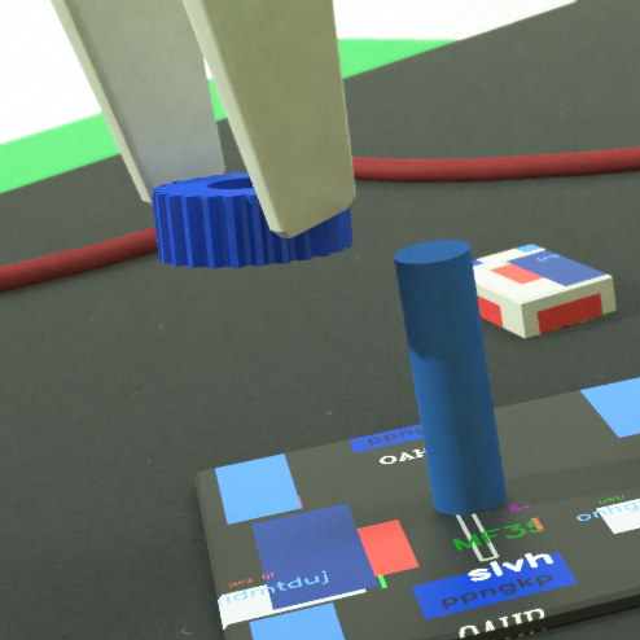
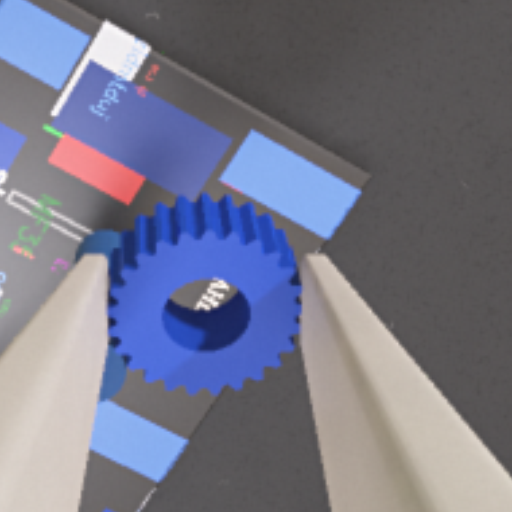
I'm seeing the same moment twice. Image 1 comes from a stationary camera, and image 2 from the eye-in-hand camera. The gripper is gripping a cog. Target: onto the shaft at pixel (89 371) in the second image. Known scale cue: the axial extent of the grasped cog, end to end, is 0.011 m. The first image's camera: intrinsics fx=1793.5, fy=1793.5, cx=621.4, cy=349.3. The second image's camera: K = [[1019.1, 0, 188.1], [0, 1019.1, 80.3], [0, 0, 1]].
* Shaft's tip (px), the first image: [432, 251]
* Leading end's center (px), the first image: [256, 250]
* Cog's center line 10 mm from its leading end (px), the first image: [250, 189]
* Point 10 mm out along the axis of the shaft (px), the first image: [422, 193]
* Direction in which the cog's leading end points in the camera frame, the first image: [0.05, 0.97, 0.23]
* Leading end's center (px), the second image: [201, 274]
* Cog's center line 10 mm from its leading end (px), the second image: [206, 311]
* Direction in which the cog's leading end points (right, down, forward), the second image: [-0.06, -0.40, 0.91]
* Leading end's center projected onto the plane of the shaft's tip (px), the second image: [200, 263]
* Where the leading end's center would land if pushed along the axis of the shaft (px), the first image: [261, 273]
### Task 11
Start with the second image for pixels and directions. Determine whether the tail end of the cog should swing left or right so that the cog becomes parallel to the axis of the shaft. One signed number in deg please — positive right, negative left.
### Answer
-2
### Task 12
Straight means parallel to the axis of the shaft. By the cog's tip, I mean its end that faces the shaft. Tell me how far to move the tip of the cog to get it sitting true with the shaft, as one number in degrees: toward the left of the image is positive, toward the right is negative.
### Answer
-2°
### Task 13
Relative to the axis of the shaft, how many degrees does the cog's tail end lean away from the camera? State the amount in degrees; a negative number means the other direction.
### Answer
+7
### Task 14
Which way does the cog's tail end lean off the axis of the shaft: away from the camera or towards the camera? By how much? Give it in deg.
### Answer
7° away
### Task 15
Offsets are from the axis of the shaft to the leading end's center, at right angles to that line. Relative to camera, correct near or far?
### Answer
Far
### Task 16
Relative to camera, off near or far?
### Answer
Near
